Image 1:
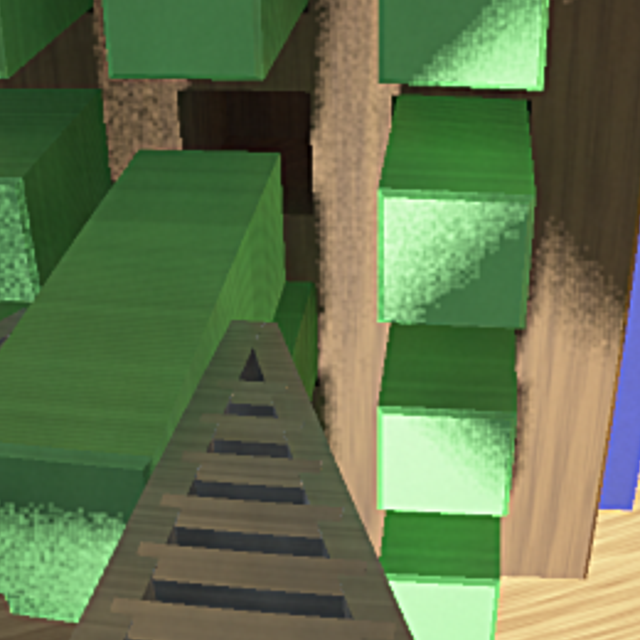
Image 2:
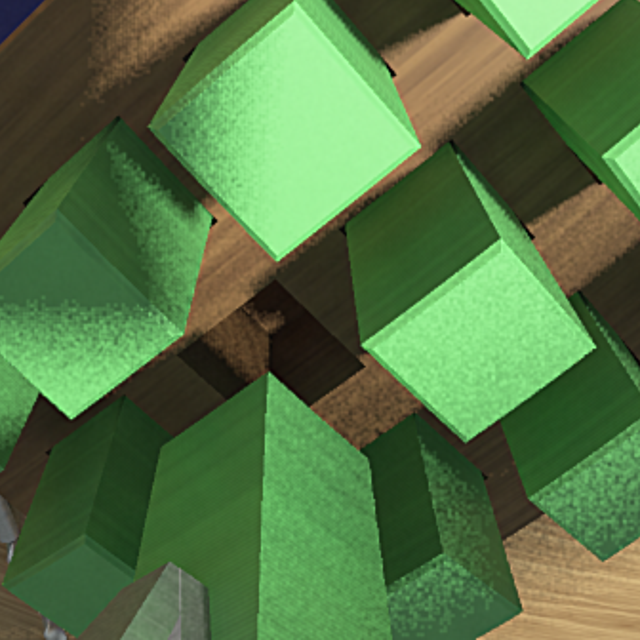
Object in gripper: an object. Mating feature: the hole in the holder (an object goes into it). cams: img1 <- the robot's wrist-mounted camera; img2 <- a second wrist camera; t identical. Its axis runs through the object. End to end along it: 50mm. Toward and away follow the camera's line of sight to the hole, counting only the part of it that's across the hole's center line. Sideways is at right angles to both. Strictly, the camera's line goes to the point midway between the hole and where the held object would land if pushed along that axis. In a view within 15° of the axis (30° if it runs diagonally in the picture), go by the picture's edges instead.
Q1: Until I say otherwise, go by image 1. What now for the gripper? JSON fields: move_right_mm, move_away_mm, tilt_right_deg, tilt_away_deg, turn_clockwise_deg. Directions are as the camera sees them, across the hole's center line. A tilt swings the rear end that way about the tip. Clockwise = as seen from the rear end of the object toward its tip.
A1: {"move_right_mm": 0.2, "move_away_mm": 0.3, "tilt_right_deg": 0, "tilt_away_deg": 0, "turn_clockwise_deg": 0}

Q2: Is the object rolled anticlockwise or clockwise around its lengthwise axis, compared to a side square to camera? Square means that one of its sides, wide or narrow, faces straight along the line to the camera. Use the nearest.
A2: Anticlockwise
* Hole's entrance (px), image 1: (246, 153)
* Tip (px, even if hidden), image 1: (214, 213)
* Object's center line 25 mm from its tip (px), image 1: (152, 339)
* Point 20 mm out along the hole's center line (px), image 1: (208, 228)
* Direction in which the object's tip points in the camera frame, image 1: [0.08, -0.49, 0.87]
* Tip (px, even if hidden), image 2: (264, 451)
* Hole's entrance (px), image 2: (271, 361)
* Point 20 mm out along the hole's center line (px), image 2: (266, 466)
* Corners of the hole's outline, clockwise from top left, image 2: (176, 354), (275, 278), (366, 366), (267, 435)
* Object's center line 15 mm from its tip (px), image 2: (261, 552)
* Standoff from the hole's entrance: 17 mm
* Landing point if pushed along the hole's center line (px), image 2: (269, 363)
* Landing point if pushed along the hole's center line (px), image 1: (245, 150)
